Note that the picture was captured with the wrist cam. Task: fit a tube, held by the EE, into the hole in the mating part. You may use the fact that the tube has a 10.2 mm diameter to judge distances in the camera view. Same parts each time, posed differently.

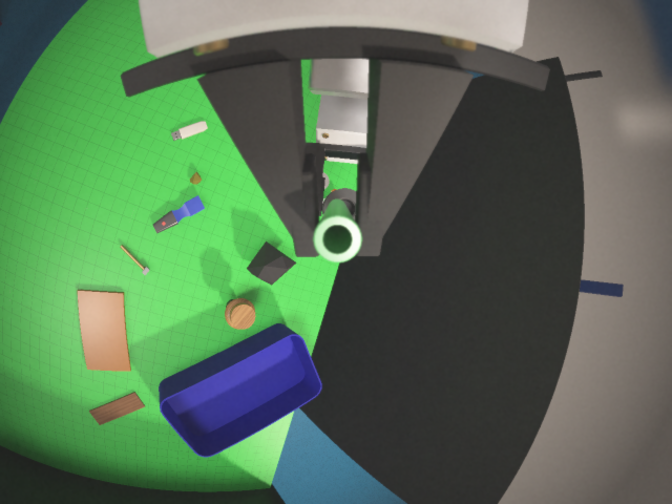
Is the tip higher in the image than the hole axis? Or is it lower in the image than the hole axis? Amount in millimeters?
0.4 mm higher

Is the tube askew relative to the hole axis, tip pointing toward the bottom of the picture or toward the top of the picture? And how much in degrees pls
5° up

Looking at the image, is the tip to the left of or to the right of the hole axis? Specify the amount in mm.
5.1 mm left

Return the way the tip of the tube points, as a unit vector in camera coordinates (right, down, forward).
[0.00, -0.23, 0.97]

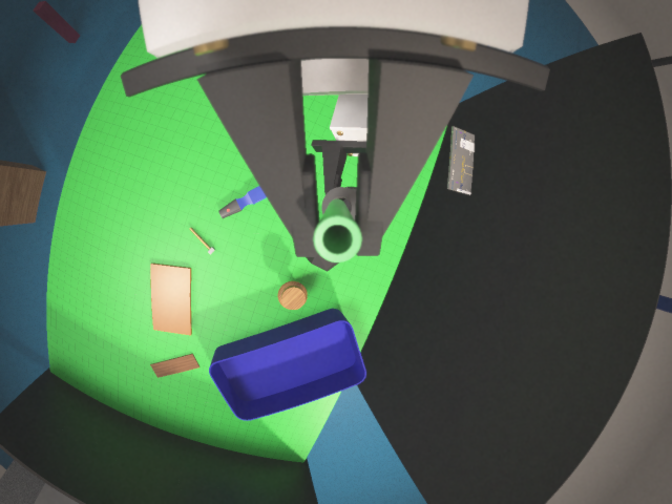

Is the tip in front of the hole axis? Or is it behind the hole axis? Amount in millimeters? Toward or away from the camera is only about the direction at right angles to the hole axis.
1.7 mm in front

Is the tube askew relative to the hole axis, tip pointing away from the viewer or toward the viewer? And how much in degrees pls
19° away

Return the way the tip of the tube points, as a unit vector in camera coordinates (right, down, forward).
[0.00, -0.23, 0.97]

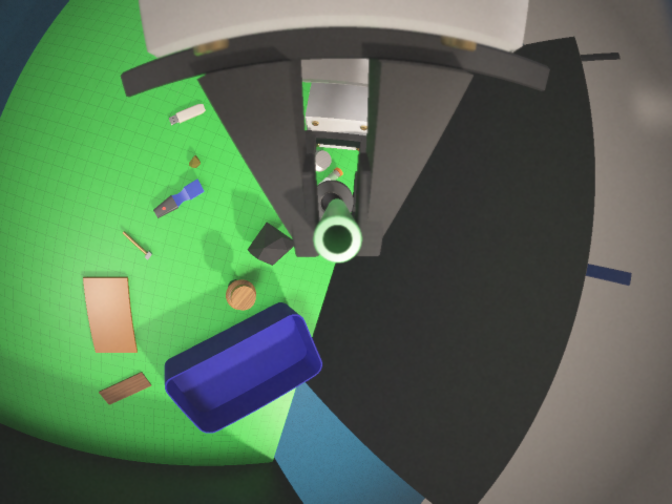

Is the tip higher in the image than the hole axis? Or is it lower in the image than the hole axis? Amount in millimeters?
2.4 mm lower

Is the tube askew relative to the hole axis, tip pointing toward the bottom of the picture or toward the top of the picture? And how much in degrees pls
1° down

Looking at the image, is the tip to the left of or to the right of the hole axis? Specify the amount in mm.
3.4 mm right

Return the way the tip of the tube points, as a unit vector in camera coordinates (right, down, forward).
[0.00, -0.23, 0.97]

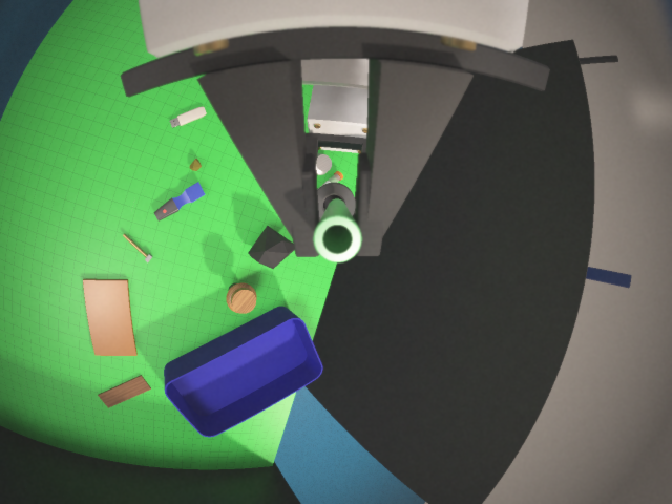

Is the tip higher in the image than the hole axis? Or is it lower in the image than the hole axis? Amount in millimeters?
1.2 mm lower

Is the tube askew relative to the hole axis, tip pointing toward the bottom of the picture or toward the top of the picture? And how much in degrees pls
0°

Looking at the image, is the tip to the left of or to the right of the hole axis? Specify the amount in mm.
2.0 mm right

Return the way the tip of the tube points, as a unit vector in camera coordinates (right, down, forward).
[0.00, -0.23, 0.97]

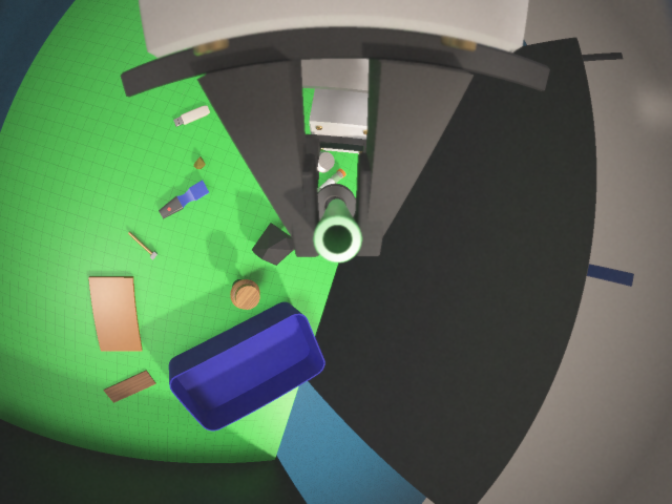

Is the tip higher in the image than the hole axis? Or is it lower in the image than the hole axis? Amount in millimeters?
0.0 mm

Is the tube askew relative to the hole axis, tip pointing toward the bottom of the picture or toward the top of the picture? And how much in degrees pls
1° down

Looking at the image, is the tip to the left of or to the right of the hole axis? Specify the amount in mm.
1.6 mm right

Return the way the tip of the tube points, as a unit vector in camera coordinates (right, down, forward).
[0.00, -0.23, 0.97]

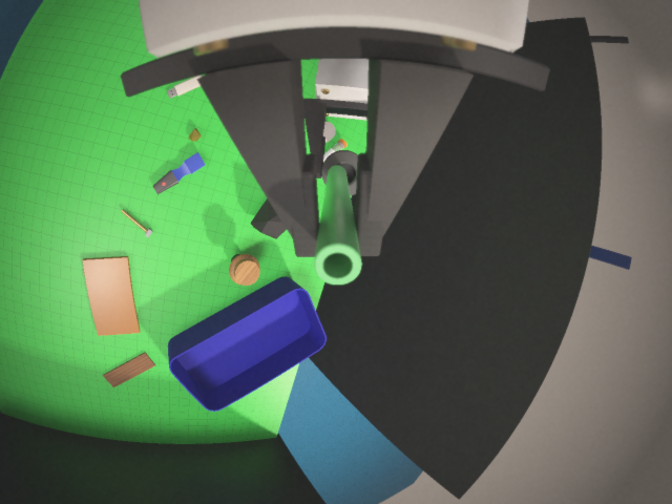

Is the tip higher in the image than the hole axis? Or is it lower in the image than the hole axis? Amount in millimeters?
0.1 mm lower

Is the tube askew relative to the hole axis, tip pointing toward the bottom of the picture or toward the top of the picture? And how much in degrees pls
8° up

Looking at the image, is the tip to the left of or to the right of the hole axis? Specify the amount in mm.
4.4 mm left

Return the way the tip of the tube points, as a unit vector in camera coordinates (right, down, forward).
[0.00, -0.47, 0.88]

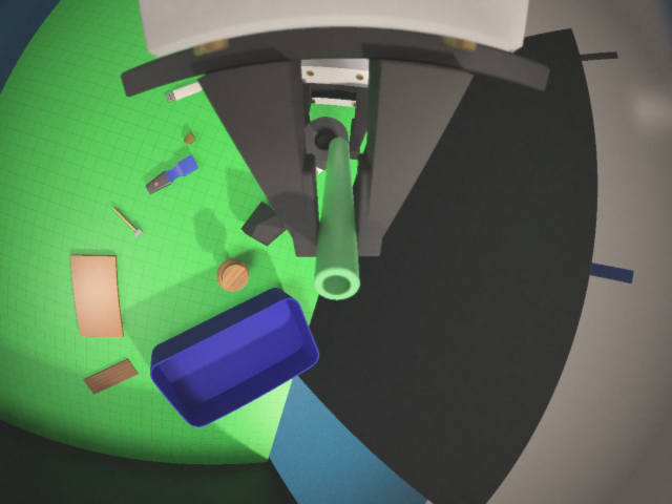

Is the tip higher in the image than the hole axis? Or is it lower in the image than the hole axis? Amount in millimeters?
5.2 mm lower

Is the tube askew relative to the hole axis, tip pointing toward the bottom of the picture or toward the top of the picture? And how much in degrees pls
27° up

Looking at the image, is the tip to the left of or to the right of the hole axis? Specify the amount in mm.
7.3 mm right

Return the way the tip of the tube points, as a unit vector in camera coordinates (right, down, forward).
[0.01, -0.64, 0.77]

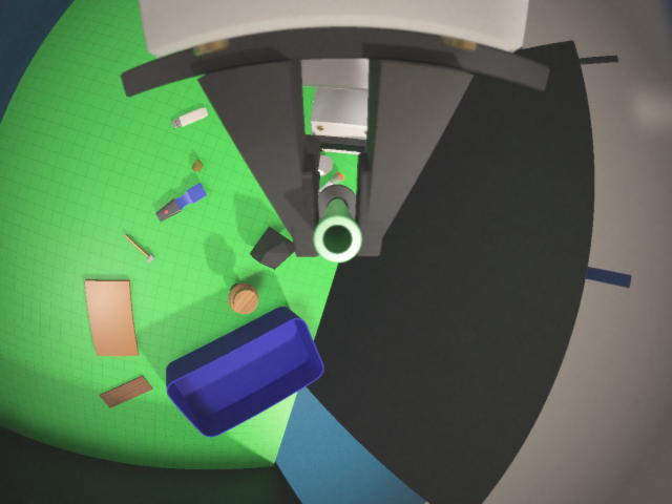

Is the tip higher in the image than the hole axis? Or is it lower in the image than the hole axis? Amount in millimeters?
0.0 mm

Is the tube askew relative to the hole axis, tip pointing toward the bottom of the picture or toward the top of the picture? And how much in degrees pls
0°

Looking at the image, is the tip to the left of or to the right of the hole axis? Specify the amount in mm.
0.0 mm

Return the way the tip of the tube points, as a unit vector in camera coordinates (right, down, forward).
[0.00, -0.23, 0.97]
